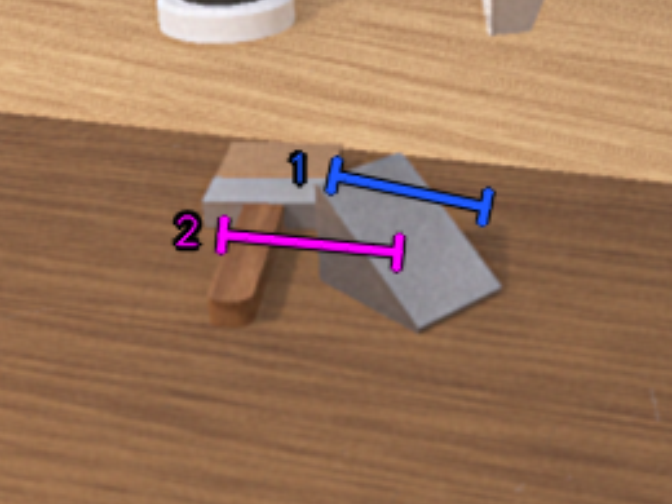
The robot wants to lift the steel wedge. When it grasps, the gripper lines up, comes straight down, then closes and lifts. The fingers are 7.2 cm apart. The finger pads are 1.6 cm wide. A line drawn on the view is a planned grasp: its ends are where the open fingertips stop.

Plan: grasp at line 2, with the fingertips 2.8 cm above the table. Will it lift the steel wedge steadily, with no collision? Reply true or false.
false
